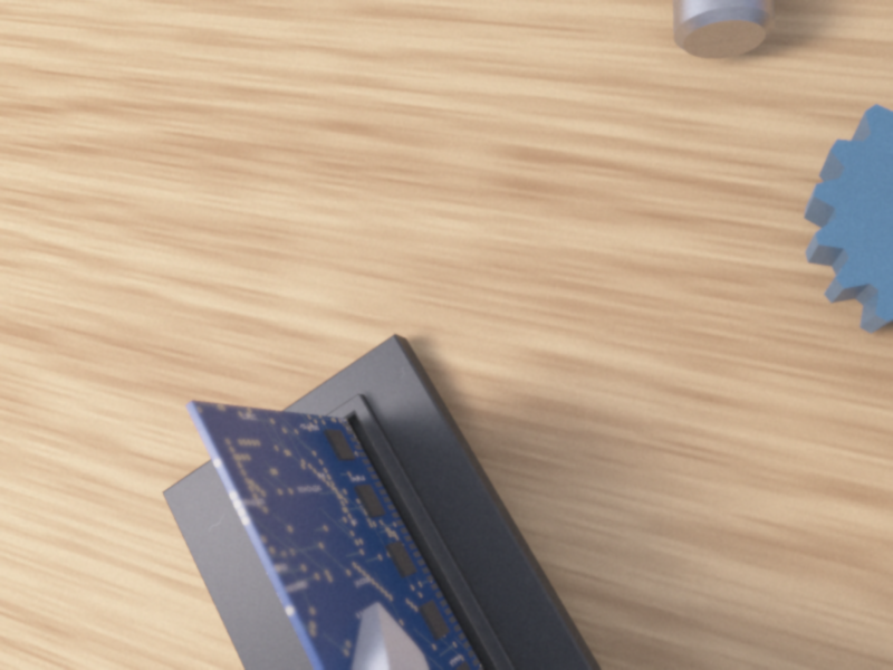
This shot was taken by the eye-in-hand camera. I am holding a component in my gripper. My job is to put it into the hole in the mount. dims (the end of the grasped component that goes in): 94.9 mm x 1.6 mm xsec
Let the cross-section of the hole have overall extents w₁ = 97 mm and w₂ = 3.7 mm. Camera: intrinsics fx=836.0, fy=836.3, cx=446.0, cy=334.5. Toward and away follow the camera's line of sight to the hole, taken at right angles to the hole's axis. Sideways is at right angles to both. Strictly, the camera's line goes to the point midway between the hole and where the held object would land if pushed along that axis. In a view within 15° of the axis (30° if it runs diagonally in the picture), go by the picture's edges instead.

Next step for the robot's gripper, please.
It's lined up and straight, so push it straight in.
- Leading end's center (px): x=442, y=601
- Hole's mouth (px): x=447, y=598
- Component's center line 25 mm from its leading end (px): x=404, y=621
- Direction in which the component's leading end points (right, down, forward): [0.29, 0.14, 0.95]
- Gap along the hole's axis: 4.2 mm
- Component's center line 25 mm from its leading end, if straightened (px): x=405, y=621
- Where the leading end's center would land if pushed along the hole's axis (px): x=447, y=598
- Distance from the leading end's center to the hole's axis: 0.0 mm
